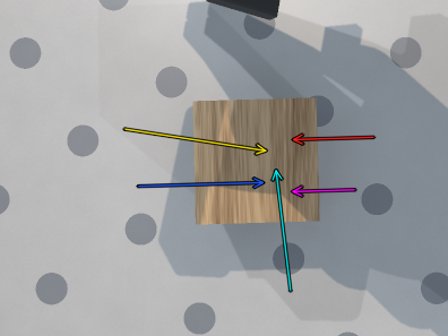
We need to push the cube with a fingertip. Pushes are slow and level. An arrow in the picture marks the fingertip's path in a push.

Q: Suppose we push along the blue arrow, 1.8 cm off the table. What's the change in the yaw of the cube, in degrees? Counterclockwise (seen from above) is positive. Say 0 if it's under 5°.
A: 20
